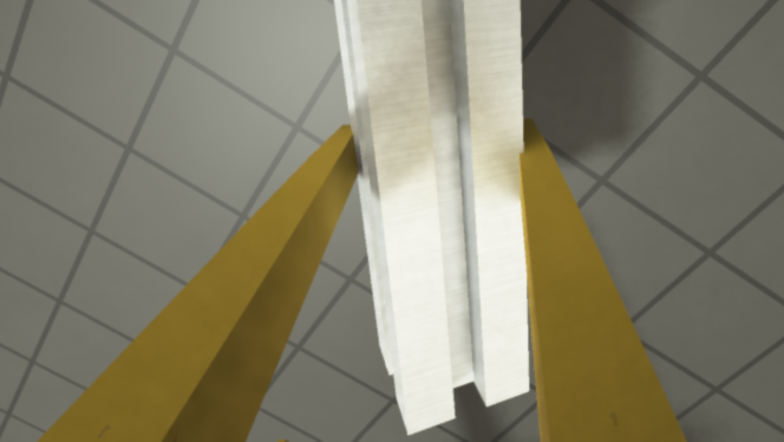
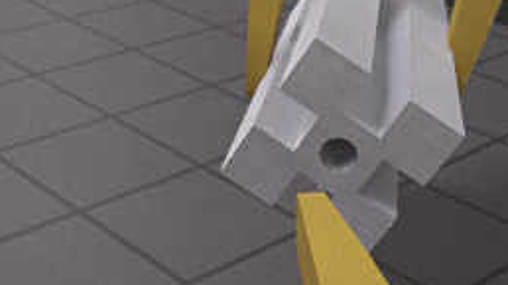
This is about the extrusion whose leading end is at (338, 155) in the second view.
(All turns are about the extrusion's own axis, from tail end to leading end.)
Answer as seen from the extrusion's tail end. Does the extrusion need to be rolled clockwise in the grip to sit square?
yes

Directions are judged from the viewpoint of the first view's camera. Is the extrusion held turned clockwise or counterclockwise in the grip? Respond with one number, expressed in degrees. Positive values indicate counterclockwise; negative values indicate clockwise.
22
